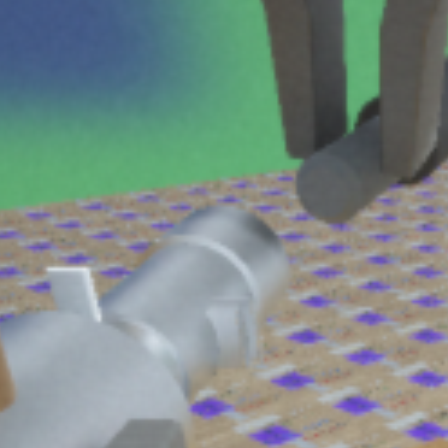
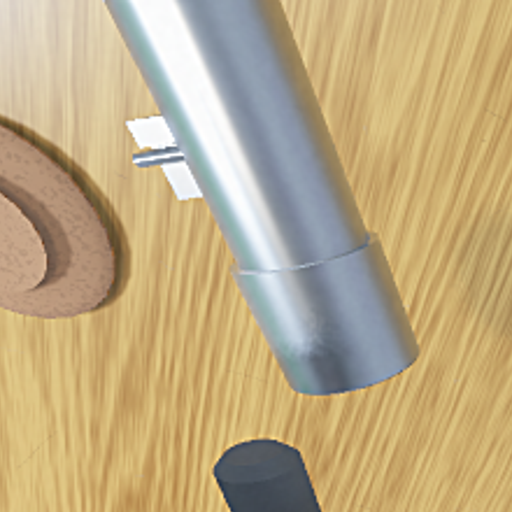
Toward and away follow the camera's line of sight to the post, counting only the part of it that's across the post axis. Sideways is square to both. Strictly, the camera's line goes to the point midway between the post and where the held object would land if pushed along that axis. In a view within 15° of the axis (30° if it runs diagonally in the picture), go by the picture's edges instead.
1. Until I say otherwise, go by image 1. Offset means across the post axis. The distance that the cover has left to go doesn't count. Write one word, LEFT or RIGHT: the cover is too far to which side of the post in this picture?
LEFT

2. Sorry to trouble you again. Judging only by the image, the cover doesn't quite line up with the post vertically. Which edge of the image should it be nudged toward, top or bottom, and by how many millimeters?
Top, 9.4 mm

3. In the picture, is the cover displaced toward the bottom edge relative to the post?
Yes

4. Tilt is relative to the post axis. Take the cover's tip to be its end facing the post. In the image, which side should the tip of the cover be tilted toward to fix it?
Right

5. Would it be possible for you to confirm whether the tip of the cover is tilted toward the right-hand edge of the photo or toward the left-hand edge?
It is tilted toward the left-hand edge.

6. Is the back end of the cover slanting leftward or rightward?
It slants rightward.
